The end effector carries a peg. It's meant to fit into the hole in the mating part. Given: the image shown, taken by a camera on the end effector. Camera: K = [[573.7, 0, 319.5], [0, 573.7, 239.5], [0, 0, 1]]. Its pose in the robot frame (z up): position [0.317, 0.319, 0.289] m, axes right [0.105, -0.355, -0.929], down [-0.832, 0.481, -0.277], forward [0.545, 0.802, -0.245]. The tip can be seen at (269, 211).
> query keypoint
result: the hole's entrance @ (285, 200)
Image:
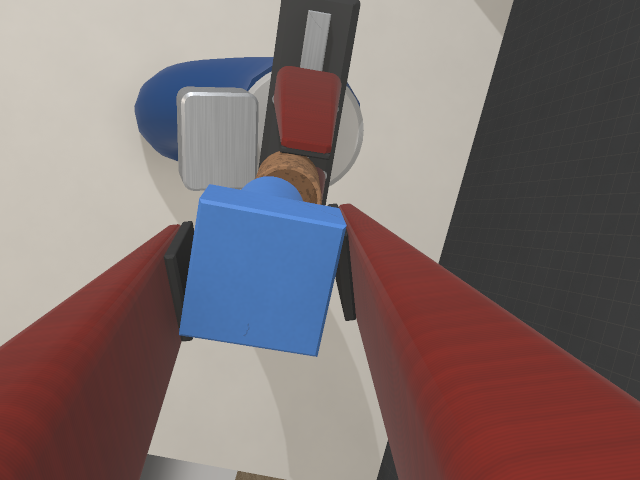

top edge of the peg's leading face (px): (268, 176)
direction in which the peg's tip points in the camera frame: [-0.06, -0.27, 0.96]
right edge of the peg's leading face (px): (304, 210)
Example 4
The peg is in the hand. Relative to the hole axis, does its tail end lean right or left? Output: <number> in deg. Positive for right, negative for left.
1
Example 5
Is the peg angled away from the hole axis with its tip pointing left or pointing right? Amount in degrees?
left, 1°
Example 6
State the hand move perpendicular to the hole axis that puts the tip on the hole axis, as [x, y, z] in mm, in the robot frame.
[-2.2, 1.9, -4.3]
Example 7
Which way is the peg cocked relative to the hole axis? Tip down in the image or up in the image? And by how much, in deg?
down, 2°
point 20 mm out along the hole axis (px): (283, 219)
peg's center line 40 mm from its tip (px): (263, 264)
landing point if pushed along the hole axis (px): (274, 185)
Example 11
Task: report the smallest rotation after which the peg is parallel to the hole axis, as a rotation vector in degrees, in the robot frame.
[-1, 0, -2]
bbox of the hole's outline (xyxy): [254, 169, 317, 230]
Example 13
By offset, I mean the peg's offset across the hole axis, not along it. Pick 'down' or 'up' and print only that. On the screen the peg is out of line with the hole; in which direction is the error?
up
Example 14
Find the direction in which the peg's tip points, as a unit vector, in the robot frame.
[0.74, 0.66, -0.11]
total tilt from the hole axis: 2°
